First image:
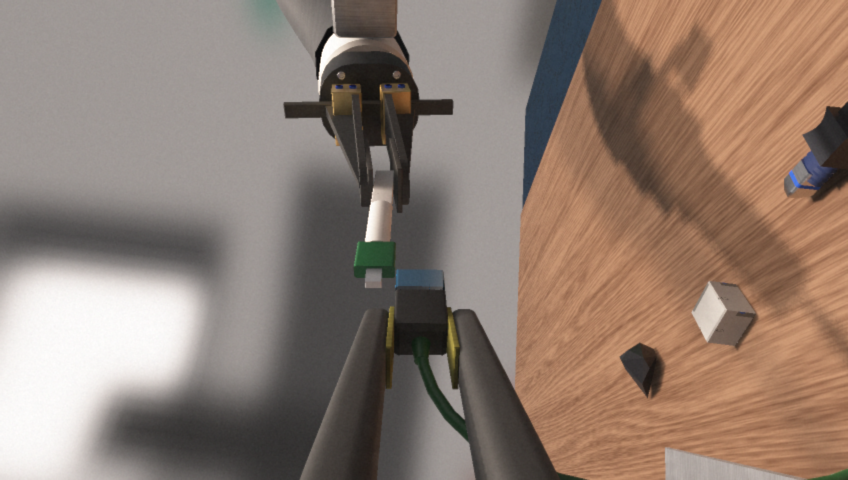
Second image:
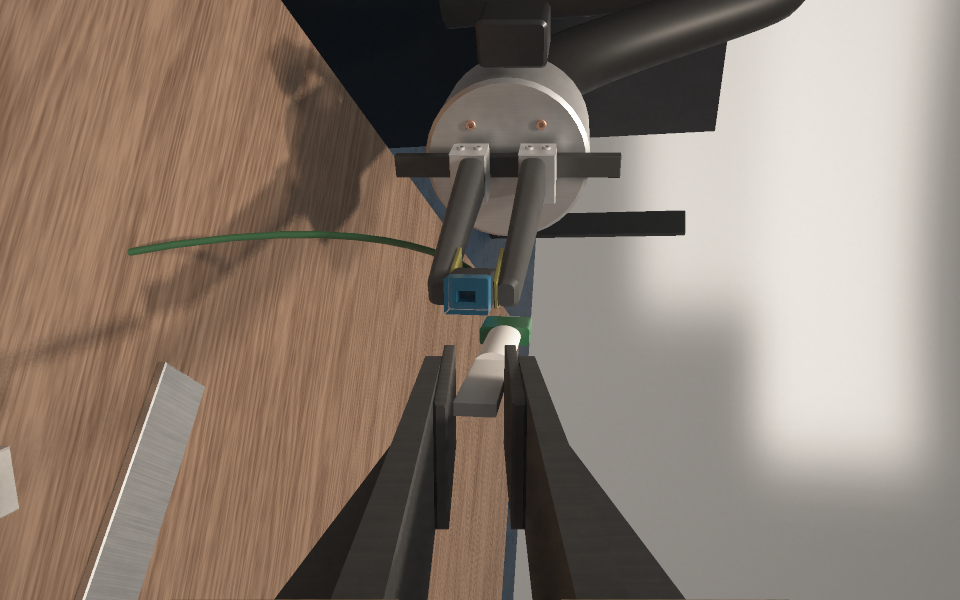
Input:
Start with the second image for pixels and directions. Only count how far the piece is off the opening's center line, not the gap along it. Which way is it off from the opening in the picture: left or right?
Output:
Right
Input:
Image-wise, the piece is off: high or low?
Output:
Low
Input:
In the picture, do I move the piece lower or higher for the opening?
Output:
Move it higher in the picture.
